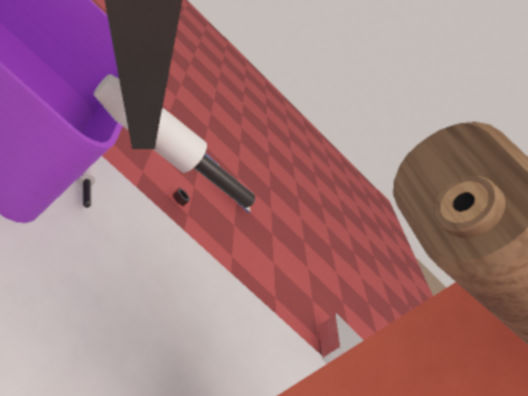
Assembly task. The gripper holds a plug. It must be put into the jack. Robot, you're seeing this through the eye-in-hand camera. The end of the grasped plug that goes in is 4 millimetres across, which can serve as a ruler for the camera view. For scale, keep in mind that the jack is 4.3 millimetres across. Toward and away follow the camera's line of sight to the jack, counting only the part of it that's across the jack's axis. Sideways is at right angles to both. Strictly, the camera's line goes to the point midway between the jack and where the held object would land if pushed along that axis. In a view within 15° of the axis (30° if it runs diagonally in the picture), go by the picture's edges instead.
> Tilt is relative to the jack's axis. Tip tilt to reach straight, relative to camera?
4° away from the camera.
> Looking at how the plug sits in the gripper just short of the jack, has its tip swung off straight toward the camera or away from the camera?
Its tip has swung 4° toward the camera.
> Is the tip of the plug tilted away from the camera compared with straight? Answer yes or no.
no
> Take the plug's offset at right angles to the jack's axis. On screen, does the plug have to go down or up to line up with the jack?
Up
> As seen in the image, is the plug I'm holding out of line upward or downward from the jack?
downward
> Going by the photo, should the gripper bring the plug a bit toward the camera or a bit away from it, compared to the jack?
A bit toward the camera, 29.6 mm.
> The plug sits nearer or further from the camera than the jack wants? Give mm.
Further, 29.6 mm.
